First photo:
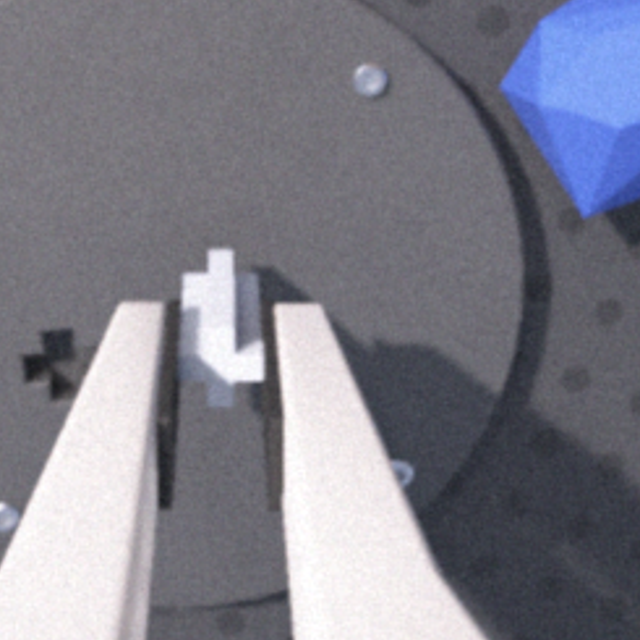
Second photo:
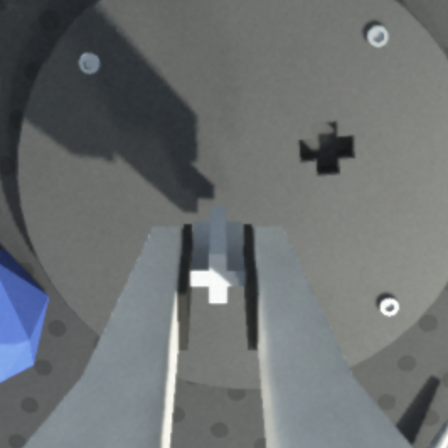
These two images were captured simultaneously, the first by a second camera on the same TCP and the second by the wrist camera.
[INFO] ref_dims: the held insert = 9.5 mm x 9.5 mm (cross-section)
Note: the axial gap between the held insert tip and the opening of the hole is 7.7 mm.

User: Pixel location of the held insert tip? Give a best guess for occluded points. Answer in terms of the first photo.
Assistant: (220, 284)
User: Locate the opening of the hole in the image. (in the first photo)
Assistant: (62, 366)
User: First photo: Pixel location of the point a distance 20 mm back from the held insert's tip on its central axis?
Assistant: (220, 349)
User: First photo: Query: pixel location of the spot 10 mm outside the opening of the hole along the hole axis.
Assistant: (57, 399)
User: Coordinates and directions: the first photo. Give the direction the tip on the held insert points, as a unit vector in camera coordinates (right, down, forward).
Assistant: [0.02, -0.26, 0.96]
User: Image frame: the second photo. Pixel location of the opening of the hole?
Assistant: (326, 148)
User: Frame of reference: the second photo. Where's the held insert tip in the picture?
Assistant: (217, 228)
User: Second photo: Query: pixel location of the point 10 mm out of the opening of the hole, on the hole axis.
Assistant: (329, 162)
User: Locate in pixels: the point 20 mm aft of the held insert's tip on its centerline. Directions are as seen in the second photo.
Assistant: (217, 267)
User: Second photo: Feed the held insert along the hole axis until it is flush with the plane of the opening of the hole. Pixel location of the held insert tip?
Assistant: (219, 215)
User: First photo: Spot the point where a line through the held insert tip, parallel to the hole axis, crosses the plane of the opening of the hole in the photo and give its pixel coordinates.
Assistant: (218, 264)
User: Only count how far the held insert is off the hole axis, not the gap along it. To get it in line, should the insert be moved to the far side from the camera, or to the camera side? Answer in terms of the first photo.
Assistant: To the far side from the camera, 15.9 mm.
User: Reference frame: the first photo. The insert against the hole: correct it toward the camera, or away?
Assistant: away
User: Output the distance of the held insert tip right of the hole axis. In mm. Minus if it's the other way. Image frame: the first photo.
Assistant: 21.2
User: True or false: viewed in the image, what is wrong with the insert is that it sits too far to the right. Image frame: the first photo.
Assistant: True
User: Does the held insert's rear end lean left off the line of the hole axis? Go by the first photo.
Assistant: Yes
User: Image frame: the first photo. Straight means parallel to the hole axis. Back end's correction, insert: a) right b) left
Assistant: a
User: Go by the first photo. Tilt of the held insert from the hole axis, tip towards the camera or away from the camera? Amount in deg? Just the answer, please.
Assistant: 0 degrees
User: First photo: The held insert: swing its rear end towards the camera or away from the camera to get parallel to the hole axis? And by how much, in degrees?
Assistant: 0 degrees
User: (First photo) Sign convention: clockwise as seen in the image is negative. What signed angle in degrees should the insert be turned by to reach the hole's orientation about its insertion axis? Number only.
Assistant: 6
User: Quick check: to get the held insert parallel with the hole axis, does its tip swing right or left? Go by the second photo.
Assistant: Right
